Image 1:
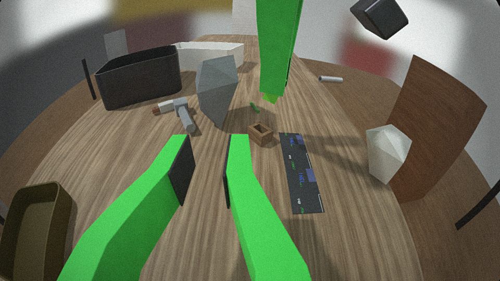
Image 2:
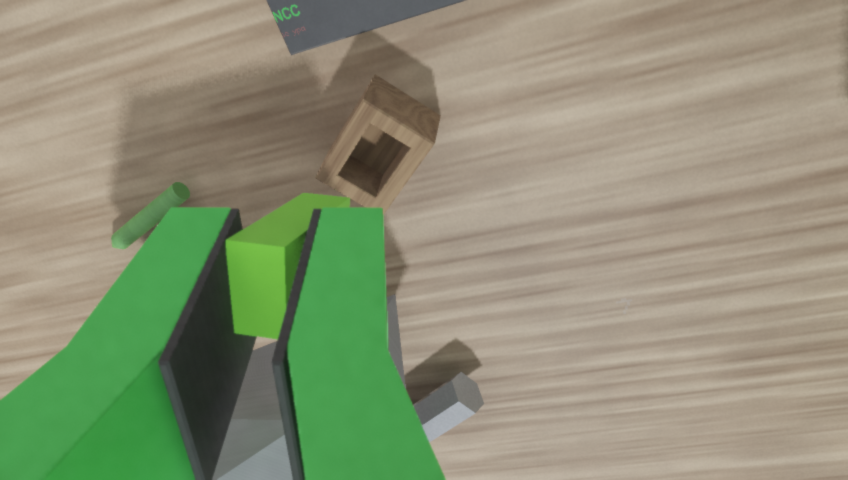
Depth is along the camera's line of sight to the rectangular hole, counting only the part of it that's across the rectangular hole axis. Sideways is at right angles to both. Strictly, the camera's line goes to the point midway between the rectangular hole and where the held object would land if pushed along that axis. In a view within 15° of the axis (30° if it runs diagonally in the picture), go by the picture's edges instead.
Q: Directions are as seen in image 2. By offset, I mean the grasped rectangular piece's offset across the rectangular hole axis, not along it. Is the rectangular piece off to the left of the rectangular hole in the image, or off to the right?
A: It's off to the left.
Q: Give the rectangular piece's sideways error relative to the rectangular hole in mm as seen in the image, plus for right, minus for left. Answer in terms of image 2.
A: -4 mm
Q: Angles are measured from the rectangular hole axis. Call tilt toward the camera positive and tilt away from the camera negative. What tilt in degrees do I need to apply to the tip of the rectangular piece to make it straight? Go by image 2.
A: +13°
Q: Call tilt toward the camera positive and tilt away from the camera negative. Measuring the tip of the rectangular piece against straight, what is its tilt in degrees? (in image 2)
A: -13°
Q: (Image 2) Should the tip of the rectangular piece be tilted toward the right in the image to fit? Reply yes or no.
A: no
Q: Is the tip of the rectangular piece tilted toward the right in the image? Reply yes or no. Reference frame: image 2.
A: yes
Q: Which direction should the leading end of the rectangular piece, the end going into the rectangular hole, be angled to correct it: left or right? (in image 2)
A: left
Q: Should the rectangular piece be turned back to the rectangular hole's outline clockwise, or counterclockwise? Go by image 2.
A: clockwise
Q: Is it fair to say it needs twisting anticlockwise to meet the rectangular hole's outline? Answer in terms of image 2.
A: No
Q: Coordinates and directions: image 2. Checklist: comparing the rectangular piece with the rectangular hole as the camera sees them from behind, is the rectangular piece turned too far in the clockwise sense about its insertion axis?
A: No
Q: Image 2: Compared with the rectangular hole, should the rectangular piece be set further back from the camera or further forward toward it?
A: Further back
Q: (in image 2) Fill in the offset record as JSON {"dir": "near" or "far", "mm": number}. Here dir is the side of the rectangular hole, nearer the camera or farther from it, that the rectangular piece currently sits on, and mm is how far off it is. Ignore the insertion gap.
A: {"dir": "near", "mm": 4}
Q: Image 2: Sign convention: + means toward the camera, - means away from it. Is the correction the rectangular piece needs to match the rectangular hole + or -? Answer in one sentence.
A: The correction is -.
